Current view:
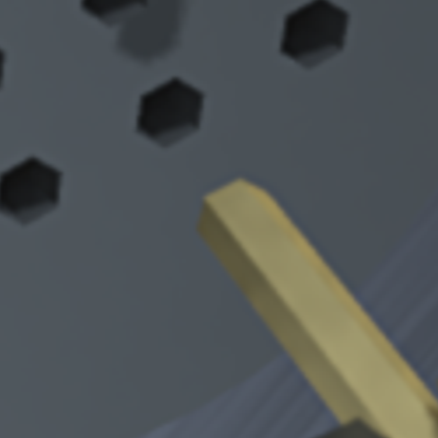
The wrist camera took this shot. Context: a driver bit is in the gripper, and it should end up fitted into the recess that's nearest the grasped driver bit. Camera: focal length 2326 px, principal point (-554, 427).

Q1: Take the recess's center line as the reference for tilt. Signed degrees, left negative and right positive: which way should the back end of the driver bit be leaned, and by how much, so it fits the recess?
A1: -3°
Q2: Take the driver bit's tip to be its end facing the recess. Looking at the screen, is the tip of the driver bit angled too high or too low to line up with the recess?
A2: Too high
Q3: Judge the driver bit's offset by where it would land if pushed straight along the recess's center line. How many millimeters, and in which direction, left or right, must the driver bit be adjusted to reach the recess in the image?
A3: 2.2 mm, right
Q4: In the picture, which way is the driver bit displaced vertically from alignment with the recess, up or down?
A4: Down
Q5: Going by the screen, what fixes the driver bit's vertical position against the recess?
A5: Bring it higher
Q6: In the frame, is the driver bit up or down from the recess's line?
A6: It's down from the line in the frame.
